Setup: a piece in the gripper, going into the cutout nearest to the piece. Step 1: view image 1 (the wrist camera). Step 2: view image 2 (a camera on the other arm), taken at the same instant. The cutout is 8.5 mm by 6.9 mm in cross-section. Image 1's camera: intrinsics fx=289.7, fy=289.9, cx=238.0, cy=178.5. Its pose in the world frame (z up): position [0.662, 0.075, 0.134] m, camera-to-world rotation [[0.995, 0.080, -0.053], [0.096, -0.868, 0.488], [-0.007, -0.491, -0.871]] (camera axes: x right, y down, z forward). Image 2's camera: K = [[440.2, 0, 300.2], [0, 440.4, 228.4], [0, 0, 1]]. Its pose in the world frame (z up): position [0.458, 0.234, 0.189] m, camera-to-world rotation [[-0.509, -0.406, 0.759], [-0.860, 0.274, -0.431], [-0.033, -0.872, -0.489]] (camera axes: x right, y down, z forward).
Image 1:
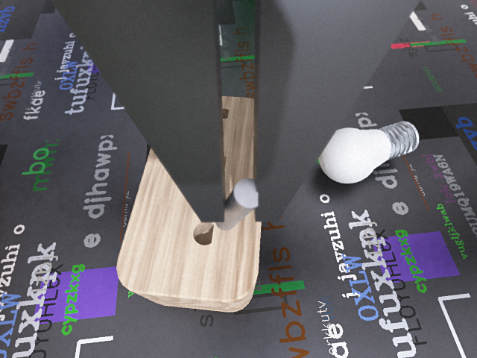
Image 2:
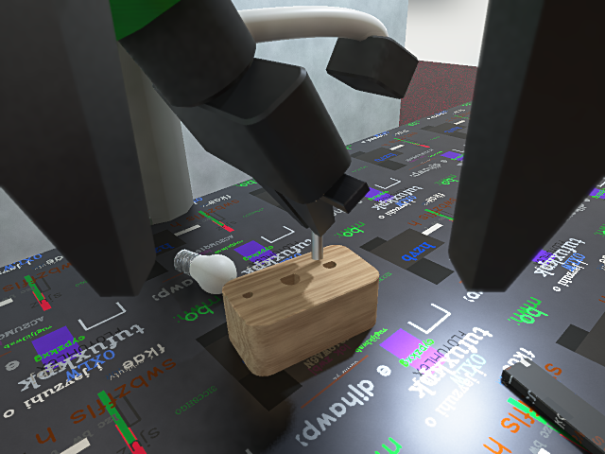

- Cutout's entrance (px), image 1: (205, 233)
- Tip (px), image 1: (225, 220)
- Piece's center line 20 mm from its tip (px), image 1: (237, 206)
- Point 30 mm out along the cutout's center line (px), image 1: (192, 195)
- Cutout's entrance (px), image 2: (329, 264)
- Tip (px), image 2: (317, 258)
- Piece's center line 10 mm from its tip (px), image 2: (317, 242)
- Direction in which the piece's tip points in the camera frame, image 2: [0.02, 0.97, 0.23]
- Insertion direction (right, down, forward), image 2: [0.03, 0.87, 0.49]
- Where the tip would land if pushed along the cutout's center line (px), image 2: (317, 261)
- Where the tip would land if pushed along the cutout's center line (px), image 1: (225, 222)
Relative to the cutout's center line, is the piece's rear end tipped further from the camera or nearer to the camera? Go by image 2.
Further
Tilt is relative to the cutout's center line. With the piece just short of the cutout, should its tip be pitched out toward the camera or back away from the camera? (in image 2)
Back away from the camera
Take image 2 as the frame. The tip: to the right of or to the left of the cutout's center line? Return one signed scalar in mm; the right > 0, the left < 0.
-8
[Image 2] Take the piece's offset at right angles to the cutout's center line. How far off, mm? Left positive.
8 mm
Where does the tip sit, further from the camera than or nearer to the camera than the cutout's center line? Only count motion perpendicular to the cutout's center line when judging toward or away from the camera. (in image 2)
Further
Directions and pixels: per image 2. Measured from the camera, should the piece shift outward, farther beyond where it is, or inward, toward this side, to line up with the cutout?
Inward
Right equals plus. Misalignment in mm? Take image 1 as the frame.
8 mm
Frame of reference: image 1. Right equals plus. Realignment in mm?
-8 mm
